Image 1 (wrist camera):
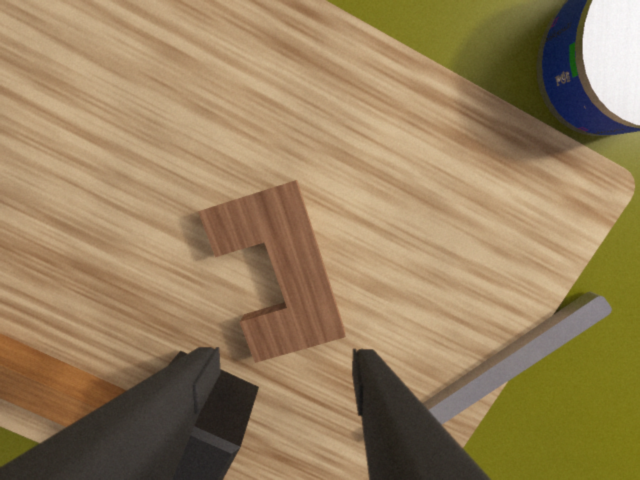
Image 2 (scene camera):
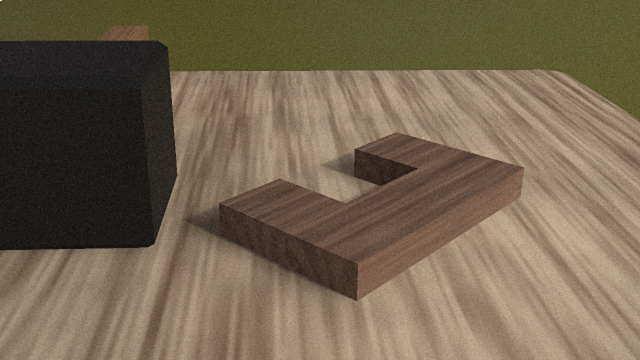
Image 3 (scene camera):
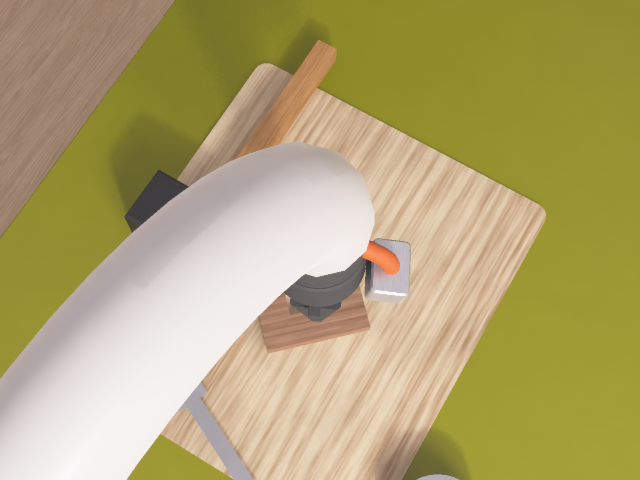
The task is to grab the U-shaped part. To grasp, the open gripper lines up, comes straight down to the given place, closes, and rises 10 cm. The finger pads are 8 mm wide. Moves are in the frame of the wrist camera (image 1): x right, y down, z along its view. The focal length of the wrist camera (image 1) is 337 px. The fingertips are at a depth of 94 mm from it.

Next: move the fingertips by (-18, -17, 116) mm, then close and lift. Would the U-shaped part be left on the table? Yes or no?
Yes
